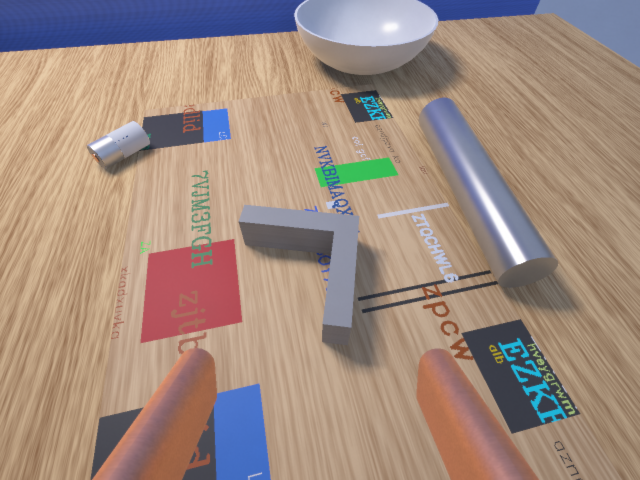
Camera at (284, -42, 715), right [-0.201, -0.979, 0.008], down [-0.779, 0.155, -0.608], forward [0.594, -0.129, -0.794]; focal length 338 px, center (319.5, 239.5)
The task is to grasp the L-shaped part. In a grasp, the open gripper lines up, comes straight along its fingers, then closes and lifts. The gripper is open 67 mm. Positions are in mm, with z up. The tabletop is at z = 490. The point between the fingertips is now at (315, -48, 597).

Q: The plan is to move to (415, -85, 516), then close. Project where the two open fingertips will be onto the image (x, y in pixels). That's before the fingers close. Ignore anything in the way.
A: (292, 257) and (385, 257)

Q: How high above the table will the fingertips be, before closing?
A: 26 mm

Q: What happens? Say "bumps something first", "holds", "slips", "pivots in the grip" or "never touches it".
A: holds
